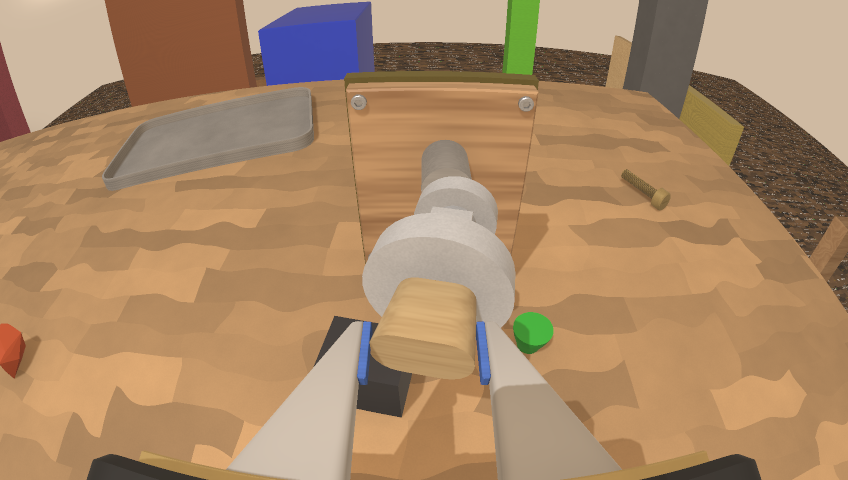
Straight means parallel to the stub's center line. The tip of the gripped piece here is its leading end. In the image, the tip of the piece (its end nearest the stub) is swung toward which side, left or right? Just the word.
right

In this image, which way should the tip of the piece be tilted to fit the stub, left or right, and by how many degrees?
Left, 12 degrees

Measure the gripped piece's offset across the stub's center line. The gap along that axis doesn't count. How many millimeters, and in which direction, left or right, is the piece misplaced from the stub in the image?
3.4 mm, right

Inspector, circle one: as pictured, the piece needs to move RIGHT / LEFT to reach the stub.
Left

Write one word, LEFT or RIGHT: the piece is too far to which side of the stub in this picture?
RIGHT

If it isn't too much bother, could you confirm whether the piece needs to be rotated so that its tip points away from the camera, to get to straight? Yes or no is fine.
No

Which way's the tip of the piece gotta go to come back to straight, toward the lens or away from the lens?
Toward

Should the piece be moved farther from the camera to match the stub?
Yes

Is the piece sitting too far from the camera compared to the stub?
No
